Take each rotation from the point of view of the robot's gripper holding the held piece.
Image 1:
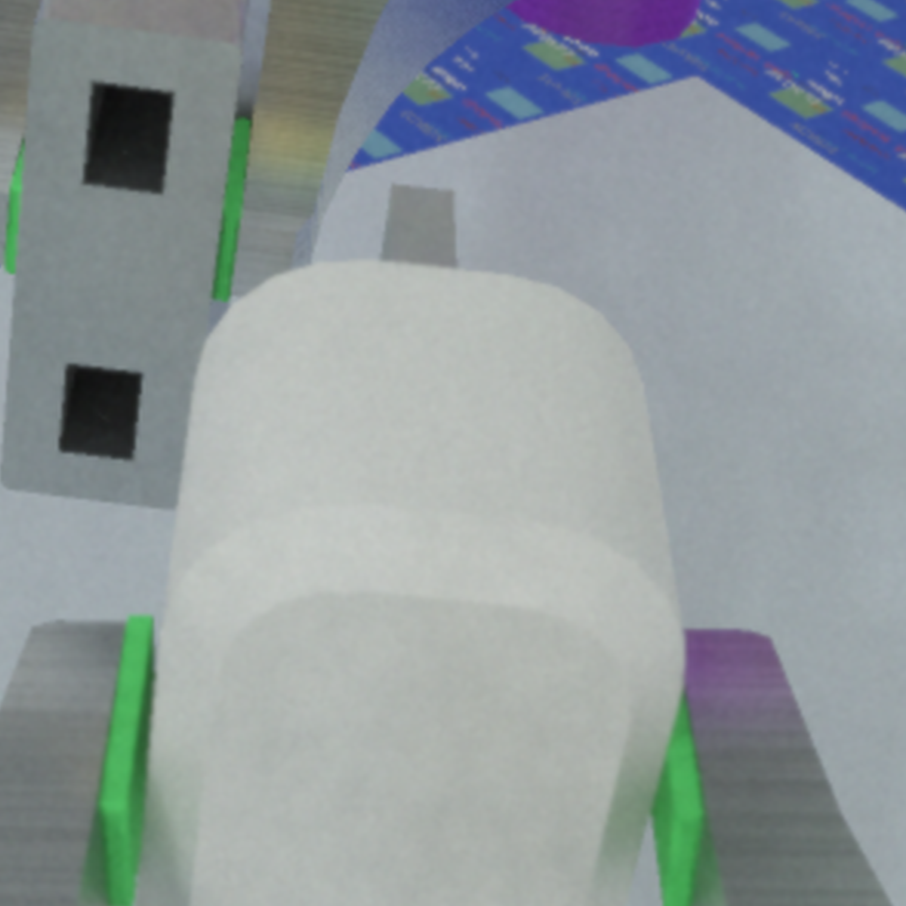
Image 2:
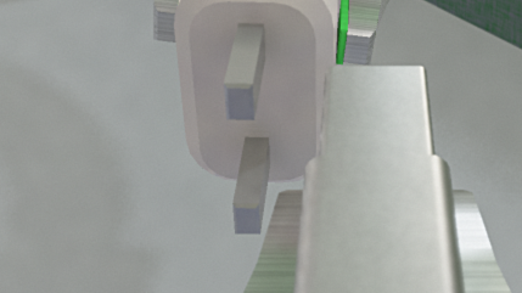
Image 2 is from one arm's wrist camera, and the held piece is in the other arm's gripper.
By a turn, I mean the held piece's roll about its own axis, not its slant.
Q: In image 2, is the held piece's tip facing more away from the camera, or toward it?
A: Toward

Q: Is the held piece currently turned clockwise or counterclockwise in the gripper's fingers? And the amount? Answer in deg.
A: Clockwise, 6 degrees
